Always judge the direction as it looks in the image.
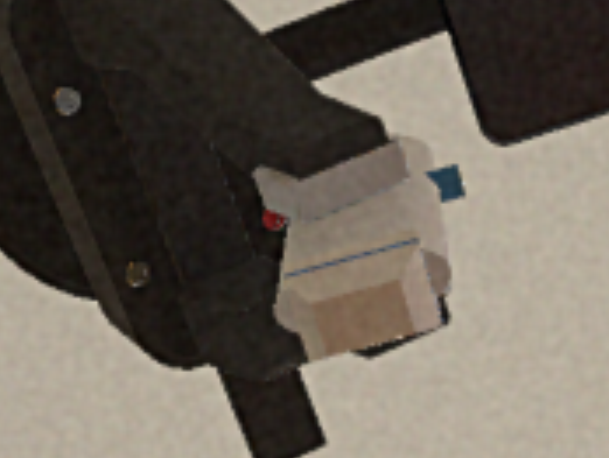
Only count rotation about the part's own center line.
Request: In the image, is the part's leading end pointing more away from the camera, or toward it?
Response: Toward

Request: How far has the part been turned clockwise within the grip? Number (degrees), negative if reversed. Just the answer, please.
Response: +3
